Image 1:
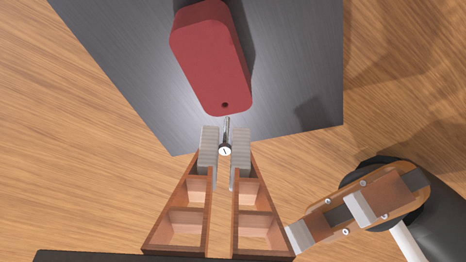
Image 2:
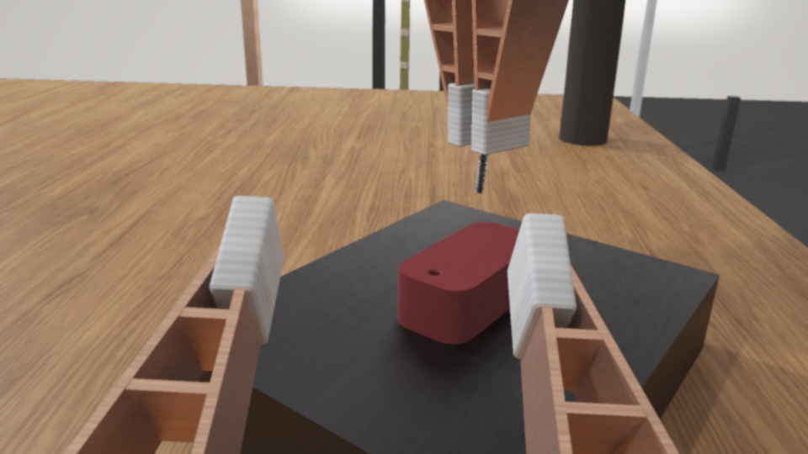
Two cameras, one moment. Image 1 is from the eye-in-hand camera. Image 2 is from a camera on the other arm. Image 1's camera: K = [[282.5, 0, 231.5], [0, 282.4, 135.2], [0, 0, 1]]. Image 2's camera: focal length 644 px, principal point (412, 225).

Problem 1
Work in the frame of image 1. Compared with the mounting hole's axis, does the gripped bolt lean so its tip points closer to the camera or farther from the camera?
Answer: Farther
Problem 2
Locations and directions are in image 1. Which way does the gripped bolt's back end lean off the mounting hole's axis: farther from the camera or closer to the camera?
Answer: Closer
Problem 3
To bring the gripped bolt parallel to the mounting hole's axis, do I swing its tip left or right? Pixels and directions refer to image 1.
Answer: Left
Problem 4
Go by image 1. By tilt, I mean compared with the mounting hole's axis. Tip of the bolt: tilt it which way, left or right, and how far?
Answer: 2° to the left
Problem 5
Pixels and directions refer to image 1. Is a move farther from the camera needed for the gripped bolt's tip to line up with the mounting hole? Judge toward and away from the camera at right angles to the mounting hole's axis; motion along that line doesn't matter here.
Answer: Yes
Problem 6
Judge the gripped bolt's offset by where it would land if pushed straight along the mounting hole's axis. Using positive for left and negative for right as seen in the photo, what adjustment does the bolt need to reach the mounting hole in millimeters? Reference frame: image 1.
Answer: +1 mm
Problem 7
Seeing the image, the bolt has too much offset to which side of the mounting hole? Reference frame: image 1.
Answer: The right
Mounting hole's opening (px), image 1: (225, 105)
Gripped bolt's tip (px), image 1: (227, 118)
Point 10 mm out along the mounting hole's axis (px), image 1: (225, 117)
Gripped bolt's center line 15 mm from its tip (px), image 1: (225, 139)
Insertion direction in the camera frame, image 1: [0.00, -0.77, 0.64]
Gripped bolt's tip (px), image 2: (478, 192)
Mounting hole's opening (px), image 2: (434, 272)
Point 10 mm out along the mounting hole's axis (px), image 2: (435, 245)
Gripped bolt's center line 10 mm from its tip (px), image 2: (482, 164)
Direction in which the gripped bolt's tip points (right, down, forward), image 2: [-0.10, 0.95, 0.29]
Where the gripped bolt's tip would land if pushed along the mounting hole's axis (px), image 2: (474, 262)
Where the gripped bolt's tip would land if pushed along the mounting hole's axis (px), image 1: (227, 83)
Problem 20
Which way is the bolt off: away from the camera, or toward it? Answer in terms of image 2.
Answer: away
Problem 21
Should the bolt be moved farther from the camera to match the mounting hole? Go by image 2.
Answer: No
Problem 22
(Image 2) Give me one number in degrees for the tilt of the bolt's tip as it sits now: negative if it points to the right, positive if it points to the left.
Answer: +4°
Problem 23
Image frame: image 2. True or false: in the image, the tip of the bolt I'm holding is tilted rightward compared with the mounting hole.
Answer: False
